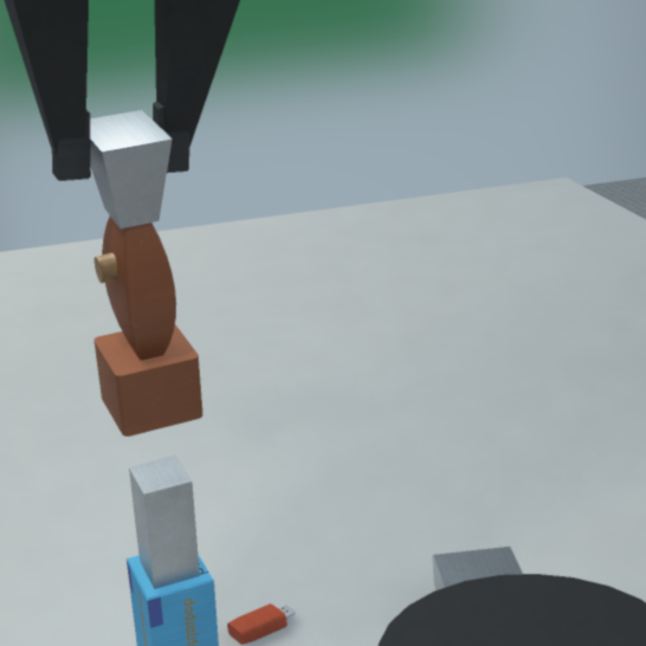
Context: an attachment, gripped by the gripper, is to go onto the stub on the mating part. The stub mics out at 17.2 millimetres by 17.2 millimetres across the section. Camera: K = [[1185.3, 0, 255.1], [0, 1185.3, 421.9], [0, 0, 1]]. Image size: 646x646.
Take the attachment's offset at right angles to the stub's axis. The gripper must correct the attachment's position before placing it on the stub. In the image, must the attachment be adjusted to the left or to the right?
To the right
